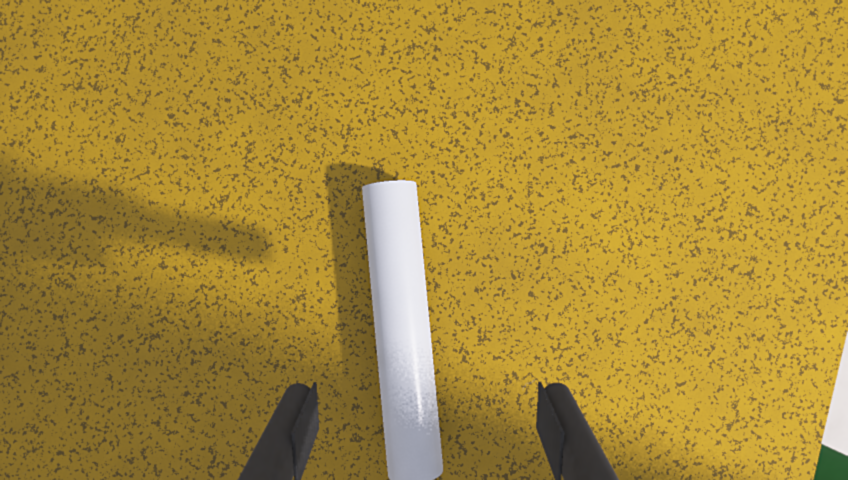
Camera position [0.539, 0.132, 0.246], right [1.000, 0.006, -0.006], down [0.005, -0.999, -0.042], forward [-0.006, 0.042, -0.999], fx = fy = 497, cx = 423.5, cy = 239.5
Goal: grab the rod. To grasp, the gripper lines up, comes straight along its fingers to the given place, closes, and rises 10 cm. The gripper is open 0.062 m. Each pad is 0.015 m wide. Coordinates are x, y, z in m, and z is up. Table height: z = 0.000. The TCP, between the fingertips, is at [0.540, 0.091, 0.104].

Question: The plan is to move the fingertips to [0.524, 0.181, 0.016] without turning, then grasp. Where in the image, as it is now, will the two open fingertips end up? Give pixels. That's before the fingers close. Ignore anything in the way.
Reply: [327, 155] and [460, 154]

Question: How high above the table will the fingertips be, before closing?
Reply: 0.016 m

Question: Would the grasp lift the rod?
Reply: No

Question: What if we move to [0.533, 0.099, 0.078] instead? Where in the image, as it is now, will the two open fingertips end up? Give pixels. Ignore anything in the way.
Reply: [316, 358] and [500, 358]

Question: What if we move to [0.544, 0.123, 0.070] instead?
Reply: [353, 286] and [528, 285]

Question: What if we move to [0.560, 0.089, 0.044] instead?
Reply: [399, 367] and [553, 367]

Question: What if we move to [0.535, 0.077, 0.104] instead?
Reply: [302, 455] and [521, 455]

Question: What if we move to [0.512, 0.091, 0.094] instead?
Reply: [234, 397] and [439, 397]

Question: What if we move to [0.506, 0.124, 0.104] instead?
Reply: [204, 288] and [420, 287]

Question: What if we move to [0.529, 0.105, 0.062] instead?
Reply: [314, 334] and [483, 333]

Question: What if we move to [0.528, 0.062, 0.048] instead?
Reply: [316, 441] and [475, 441]
